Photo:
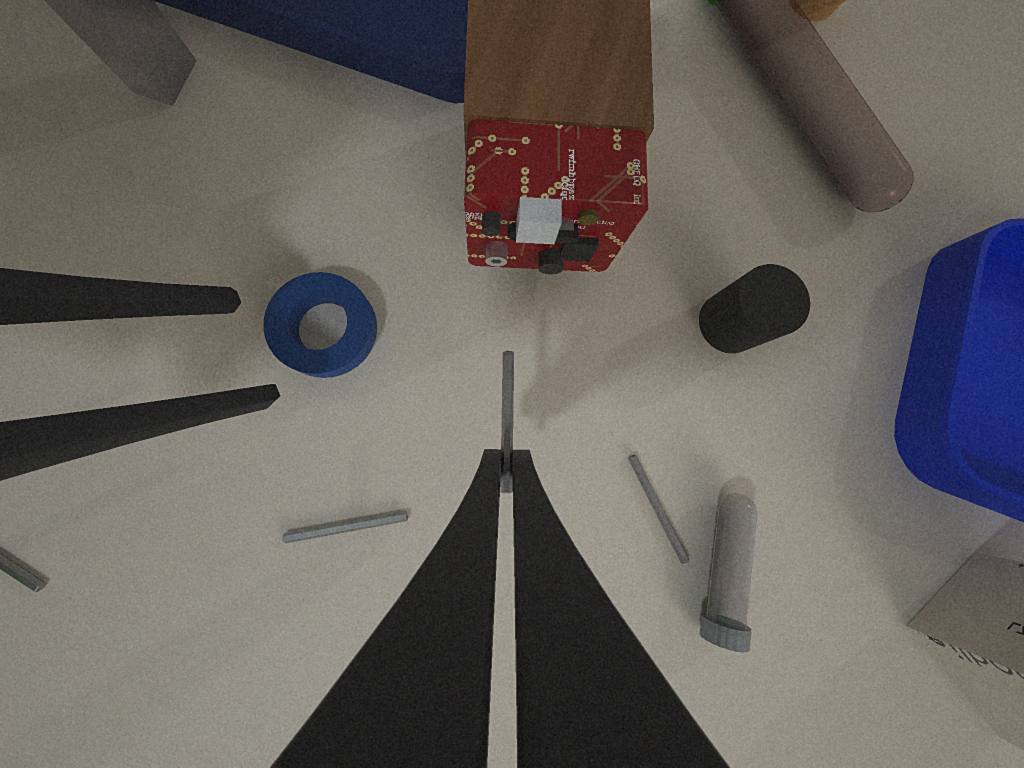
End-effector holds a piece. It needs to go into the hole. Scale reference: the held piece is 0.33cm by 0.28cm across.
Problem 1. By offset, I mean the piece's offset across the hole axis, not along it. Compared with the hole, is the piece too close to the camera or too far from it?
Too close
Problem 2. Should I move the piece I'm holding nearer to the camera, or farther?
I should move it farther.
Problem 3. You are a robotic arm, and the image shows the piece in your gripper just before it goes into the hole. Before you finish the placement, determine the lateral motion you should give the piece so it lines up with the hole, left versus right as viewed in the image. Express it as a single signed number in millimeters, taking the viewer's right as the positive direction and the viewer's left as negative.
-4 mm
